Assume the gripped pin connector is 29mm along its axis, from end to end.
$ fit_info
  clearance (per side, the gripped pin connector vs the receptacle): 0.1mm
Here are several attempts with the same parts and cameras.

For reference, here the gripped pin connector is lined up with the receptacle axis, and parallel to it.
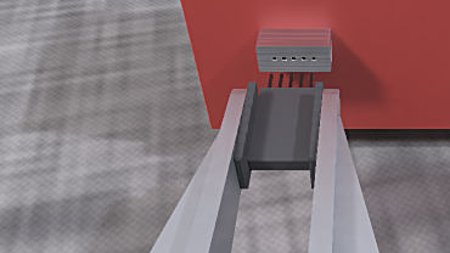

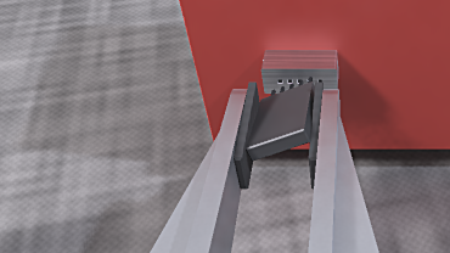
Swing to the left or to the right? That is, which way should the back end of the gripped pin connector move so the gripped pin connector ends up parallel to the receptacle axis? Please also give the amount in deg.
3° right
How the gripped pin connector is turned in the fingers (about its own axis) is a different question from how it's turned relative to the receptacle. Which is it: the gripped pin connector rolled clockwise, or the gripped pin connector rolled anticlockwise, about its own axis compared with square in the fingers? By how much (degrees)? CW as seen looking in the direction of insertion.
21° anticlockwise
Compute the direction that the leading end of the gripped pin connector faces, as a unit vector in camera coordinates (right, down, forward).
[0.00, -0.43, 0.90]

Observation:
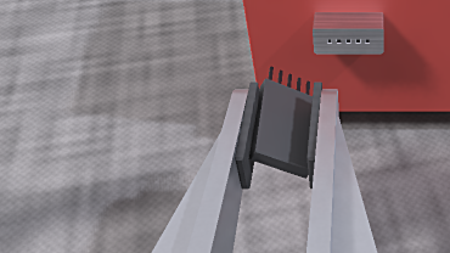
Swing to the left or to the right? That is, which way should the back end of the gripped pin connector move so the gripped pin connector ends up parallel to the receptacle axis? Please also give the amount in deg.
1° left
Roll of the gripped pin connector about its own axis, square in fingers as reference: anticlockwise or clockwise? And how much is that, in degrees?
30° clockwise
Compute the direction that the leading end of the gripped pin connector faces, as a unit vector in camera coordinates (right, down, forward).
[-0.02, -0.67, 0.74]

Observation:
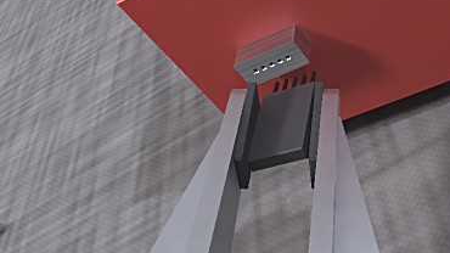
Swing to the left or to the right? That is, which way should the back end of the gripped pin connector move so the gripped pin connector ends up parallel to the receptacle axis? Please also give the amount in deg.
4° right
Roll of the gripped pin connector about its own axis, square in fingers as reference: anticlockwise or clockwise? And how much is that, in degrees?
21° anticlockwise
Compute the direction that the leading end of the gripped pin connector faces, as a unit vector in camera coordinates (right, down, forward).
[0.05, -0.61, 0.79]

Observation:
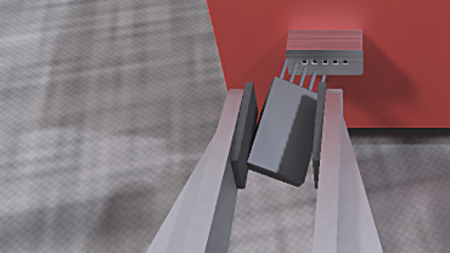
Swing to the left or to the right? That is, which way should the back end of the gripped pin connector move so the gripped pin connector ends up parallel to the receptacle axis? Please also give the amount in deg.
10° right
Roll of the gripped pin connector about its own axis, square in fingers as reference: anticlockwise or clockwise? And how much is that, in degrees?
25° clockwise
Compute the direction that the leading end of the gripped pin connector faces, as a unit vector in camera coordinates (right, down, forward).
[0.19, -0.83, 0.52]

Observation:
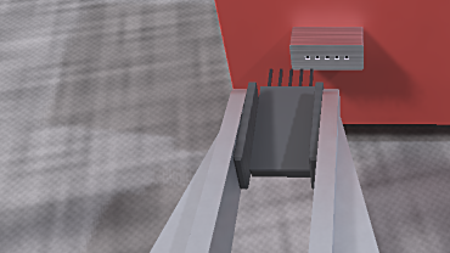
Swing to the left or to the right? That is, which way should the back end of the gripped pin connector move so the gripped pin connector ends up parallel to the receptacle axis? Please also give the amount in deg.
1° left
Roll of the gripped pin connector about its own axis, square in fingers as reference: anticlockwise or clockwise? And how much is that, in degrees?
0°
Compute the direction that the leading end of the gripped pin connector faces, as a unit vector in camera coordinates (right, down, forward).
[0.00, -0.79, 0.61]

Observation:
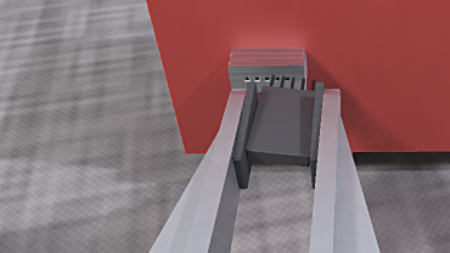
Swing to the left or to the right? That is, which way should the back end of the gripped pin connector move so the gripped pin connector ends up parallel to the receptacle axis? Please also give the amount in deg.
3° right
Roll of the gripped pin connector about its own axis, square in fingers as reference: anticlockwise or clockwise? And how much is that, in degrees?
7° clockwise
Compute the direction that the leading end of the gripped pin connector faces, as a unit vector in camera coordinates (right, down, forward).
[0.02, -0.59, 0.81]

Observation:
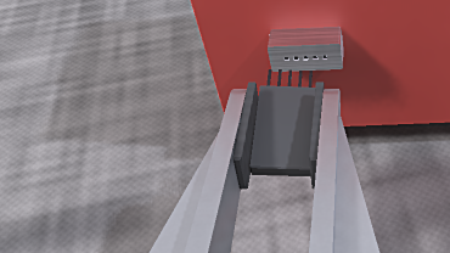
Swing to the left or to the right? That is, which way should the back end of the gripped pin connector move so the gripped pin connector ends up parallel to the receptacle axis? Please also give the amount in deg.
2° left
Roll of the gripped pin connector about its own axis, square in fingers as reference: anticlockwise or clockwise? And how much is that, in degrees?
4° clockwise
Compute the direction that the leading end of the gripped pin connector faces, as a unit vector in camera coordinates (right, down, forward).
[-0.01, -0.77, 0.64]
